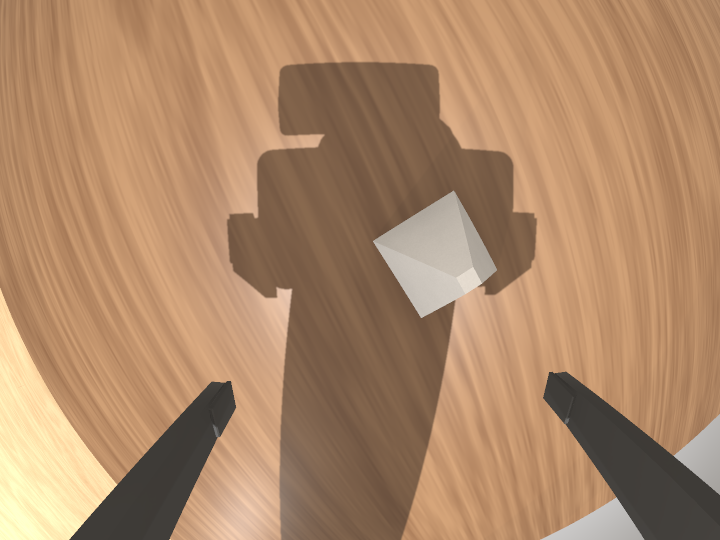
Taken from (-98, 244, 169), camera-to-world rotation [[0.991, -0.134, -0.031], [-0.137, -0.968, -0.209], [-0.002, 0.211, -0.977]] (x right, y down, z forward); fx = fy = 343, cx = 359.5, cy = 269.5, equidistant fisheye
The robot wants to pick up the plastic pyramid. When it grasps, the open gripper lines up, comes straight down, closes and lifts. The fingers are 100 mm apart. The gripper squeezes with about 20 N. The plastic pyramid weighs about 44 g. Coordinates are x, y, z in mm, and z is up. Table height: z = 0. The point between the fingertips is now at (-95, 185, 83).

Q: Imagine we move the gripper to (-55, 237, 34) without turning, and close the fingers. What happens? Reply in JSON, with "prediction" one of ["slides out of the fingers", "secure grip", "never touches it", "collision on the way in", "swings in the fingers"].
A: {"prediction": "never touches it"}

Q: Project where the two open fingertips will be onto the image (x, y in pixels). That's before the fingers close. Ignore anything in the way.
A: (342, 200) and (568, 206)

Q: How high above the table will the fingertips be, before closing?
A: 34 mm

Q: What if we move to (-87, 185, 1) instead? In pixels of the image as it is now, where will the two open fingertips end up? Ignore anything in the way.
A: (301, 308) and (487, 305)

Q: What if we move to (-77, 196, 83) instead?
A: (281, 359) and (593, 343)

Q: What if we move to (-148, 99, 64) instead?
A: (207, 511) and (402, 525)

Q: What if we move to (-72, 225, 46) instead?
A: (300, 241) and (553, 241)
